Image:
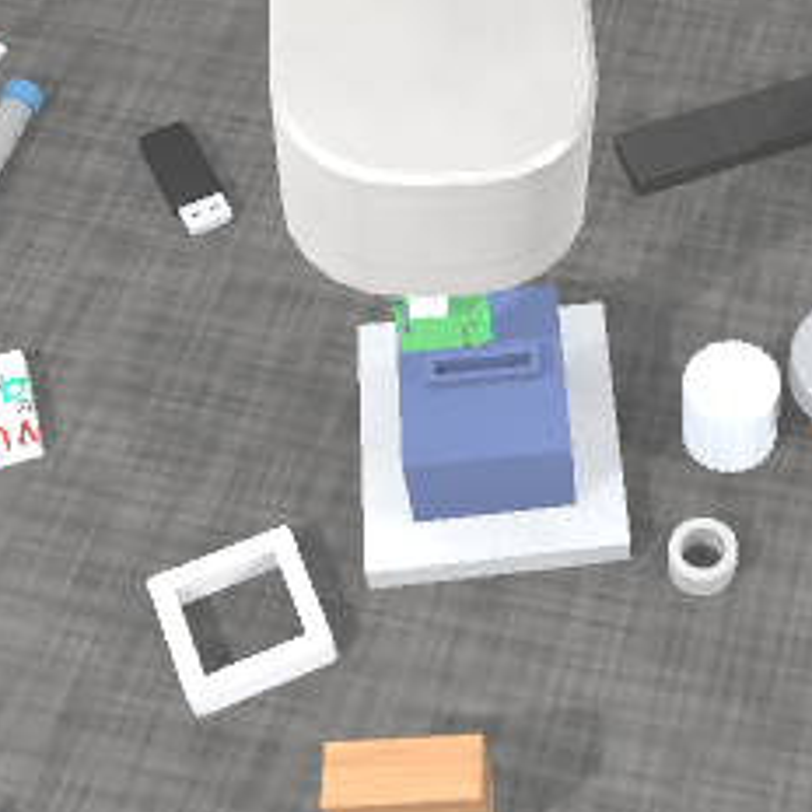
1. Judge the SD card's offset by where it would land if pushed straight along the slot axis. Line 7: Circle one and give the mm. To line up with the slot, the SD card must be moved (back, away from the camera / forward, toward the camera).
Back, away from the camera, 4 mm
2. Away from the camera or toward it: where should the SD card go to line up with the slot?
Away from it
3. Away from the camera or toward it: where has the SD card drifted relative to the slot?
Toward it
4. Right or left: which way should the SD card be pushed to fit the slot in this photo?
It should be pushed to the right.
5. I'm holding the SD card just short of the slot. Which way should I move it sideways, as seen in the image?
Right.
